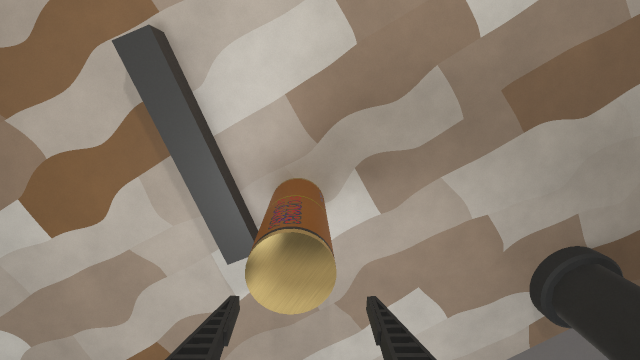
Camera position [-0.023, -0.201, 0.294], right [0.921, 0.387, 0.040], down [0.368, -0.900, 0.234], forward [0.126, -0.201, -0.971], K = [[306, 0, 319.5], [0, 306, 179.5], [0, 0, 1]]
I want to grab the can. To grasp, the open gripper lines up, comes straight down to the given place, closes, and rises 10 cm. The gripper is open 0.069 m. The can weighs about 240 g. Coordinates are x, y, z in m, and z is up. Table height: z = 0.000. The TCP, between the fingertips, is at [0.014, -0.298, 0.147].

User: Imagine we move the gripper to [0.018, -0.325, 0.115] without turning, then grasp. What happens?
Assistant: The fingers miss it, and close on air.
